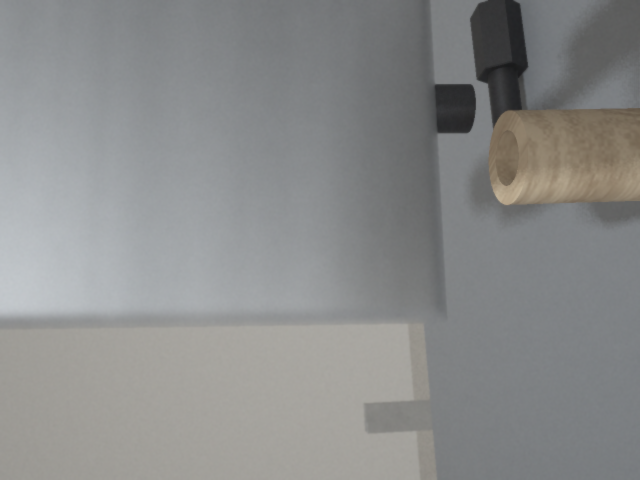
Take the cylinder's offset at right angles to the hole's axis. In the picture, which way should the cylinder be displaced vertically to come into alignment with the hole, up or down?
Down
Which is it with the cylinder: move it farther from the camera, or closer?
Move it closer to the camera, 17.4 mm.
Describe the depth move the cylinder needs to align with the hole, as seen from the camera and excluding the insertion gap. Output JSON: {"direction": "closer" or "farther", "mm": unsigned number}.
{"direction": "closer", "mm": 17.4}
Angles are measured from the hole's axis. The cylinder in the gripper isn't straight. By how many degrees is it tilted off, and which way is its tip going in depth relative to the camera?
3°, tip toward the camera
